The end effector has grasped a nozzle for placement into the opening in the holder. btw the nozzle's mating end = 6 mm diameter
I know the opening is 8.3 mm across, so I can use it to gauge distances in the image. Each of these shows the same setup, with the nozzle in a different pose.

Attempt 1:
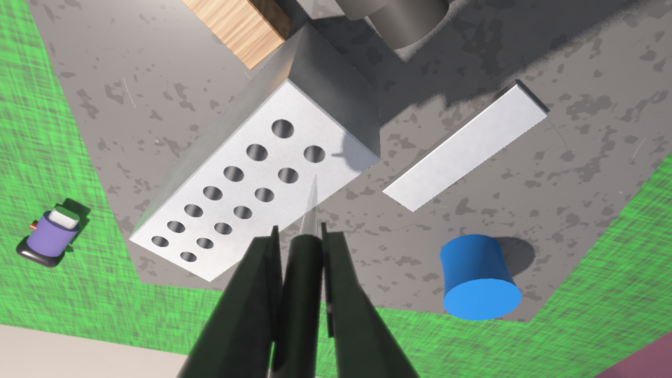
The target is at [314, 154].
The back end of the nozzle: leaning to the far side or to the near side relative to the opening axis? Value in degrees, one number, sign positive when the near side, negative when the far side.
-0.4
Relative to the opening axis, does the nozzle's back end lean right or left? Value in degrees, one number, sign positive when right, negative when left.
1.2
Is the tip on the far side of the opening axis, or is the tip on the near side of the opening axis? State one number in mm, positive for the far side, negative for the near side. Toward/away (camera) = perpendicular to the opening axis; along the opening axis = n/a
0.1
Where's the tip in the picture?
[315, 175]
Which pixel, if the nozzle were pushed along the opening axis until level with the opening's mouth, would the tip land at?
[318, 155]

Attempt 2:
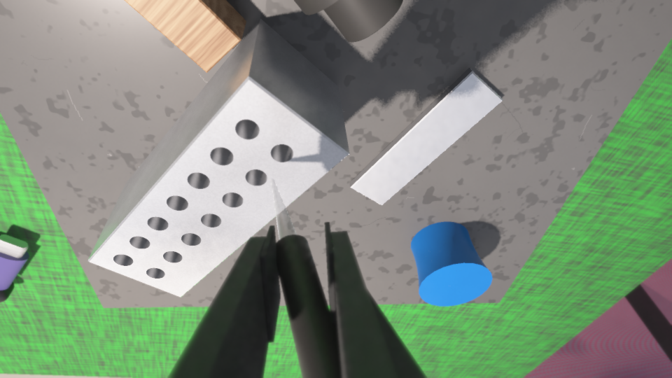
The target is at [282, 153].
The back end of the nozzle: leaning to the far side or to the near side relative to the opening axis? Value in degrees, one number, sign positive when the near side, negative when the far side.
1.9
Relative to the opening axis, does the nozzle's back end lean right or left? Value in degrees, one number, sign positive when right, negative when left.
12.1
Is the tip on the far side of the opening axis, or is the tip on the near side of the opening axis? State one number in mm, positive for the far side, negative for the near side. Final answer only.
3.9
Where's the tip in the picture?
[272, 180]
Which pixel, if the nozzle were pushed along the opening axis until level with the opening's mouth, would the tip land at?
[273, 161]

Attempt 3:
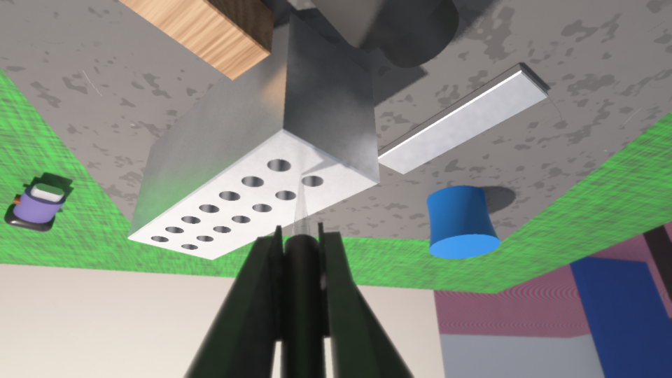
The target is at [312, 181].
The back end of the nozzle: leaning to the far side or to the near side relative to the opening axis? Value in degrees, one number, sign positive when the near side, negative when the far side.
19.6
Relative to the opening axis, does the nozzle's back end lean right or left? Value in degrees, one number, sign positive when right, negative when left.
2.0
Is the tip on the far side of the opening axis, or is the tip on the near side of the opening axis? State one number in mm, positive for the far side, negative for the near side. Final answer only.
-4.4
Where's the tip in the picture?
[300, 177]
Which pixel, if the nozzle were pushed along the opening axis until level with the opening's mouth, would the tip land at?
[300, 174]

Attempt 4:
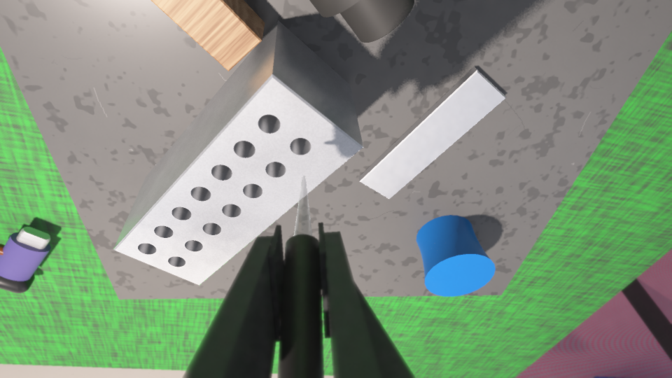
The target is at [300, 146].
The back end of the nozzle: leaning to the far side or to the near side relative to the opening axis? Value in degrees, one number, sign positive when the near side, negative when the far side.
-0.1
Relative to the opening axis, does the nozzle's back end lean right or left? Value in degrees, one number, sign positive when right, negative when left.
-1.4
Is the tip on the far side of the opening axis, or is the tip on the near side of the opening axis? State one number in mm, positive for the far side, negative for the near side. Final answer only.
-0.8
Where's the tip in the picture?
[303, 176]
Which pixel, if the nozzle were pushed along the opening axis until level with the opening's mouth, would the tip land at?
[303, 145]
